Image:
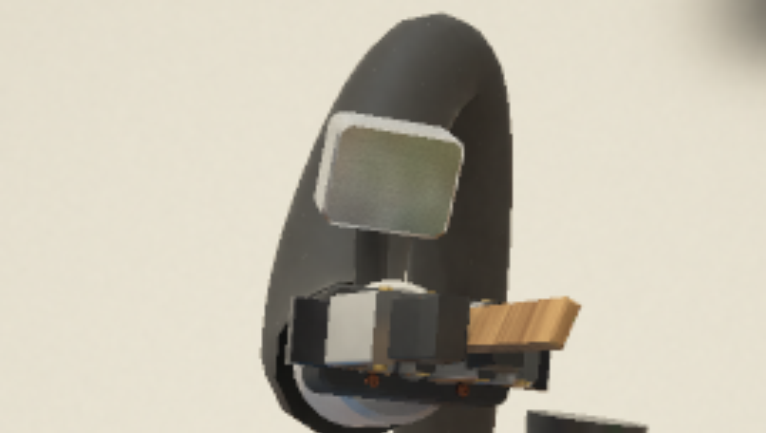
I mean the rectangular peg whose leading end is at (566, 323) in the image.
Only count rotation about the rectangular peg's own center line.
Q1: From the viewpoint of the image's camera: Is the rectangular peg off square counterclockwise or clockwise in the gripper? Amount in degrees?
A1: clockwise, 20°

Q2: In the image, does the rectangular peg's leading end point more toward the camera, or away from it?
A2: toward

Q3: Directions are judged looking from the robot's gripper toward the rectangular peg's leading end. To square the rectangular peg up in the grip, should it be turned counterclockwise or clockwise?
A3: clockwise

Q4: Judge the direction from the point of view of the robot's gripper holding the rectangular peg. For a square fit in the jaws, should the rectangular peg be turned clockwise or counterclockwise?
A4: clockwise
